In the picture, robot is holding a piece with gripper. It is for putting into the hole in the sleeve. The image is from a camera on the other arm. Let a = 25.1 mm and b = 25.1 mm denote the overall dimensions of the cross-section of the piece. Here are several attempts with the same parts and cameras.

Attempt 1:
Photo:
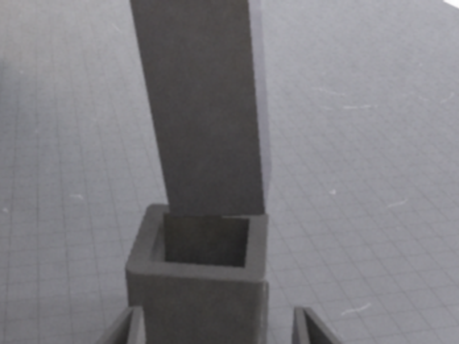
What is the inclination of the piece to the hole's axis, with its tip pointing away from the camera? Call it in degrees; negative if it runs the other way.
0.2
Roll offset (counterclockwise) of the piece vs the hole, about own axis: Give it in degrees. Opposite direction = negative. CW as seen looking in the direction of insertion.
-2.5
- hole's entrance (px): (201, 238)
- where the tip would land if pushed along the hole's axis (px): (222, 225)
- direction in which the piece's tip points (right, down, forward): [0.12, 0.77, 0.63]

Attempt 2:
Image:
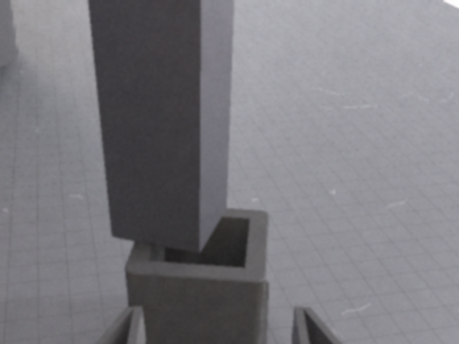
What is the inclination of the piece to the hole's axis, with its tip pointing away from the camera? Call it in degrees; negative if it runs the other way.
0.0
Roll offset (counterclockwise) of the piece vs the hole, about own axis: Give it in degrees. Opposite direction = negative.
-11.8
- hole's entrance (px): (201, 238)
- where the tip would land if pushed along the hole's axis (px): (171, 229)
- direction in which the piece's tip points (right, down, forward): [-0.02, 0.77, 0.63]

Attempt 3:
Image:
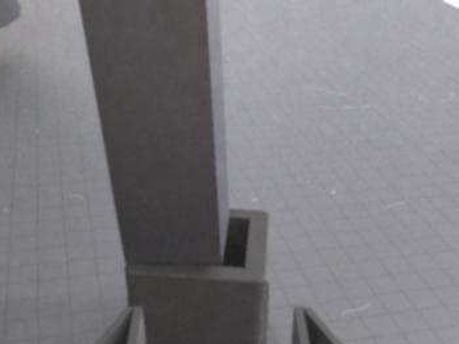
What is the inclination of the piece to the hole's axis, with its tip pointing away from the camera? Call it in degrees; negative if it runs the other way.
-0.5
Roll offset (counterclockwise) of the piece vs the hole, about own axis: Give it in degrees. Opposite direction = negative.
0.0
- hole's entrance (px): (201, 238)
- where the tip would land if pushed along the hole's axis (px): (180, 243)
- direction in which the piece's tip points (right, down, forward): [0.05, 0.78, 0.63]
